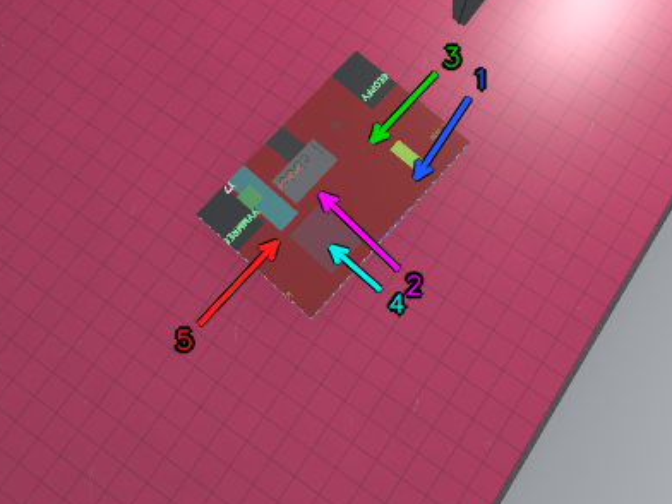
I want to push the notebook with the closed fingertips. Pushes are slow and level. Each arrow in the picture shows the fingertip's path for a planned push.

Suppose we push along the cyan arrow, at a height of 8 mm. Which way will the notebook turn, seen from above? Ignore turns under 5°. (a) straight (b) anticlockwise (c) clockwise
c
